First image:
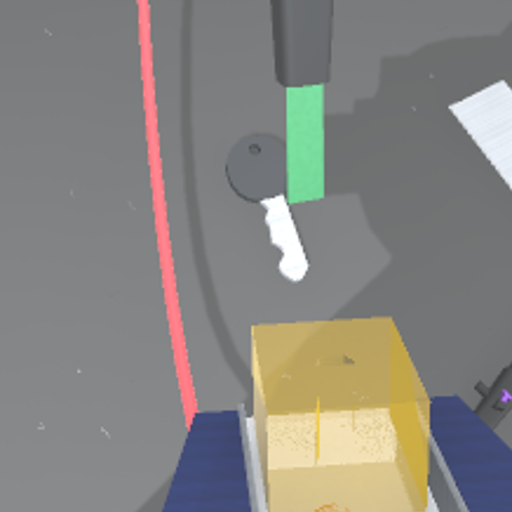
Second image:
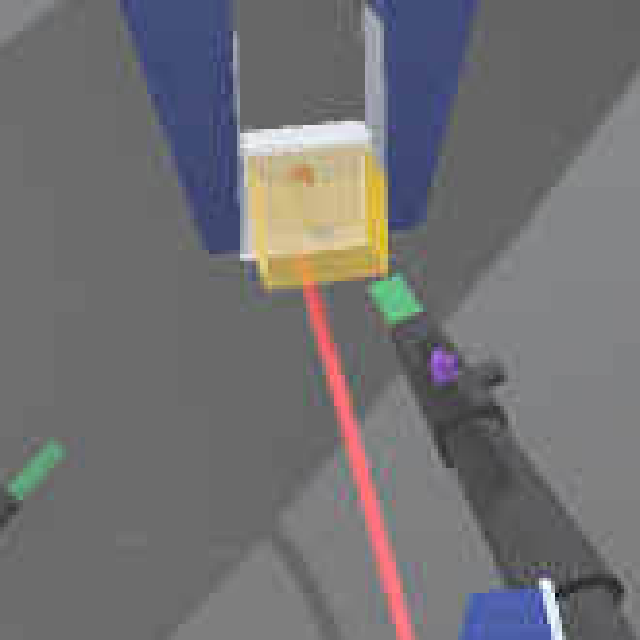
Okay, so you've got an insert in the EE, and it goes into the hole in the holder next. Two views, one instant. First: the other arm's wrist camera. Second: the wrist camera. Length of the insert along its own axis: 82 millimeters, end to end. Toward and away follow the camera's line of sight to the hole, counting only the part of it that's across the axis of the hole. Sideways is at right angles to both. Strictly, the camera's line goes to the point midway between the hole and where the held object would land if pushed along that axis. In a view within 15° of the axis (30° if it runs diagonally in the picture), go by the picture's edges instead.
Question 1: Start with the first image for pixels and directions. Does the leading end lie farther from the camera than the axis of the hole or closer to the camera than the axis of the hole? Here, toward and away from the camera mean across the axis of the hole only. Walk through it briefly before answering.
The first image: leading end at (303, 198), hole at (334, 360)
The second image: leading end at (385, 284), hole at (326, 232)
Let g be the gap along the axis, d the offset away from the first image's camera, and s the offset to the right in the first image
s ≈ -3.5 mm
In the first image it looks 16.8 mm out along the axis: 0.8 g + 0.6 d + 0.01 s = 16.8
In the second image it looks 3.6 mm across the axis (right is positive): -0.57 d - 0.82 s = 3.6
Solving: g = 22.0 mm, d = -1.3 mm
So: Closer
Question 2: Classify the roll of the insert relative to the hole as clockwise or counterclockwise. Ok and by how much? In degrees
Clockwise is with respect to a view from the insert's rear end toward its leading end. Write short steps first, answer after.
Across its leading end, its midline runs from (285, 201) to (321, 195)
Matched to the hole, that would run from (284, 199) to (322, 197)
So it's rolled about 13° counterclockwise
So: 13° counterclockwise
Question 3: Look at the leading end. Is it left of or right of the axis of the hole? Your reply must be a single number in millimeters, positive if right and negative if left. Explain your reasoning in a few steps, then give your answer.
Leading end at (303, 198), hole at (334, 360)
Gap along the axis ≈ 22.0 mm
Pushed straight in, it lands at (305, 365)
Its miss has a component of 29.0 px left
Scale that way ≈ 8.3 px/mm
Offset = 29.0 / 8.3 = 3.5 mm
So: -3.5
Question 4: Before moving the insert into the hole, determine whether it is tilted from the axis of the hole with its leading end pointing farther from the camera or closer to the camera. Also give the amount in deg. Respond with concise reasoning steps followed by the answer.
Leading end at (303, 198)
20 mm back along its center line: (302, 29)
If it were straight, that would be at (302, 29)
The difference has a component of 0.0 px farther from the camera
At about 2.31 px/mm, that's 0.0 / 2.31 = 0.0 mm
Its rear end leans asin(0.0 / 20) = 0° that way
So: 0°
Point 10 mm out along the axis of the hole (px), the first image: (334, 287)
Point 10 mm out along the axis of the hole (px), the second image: (340, 257)
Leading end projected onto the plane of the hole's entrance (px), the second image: (350, 225)
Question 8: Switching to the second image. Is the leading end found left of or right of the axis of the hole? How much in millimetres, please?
3.6 mm right
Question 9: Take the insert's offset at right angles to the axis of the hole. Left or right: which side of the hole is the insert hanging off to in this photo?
right
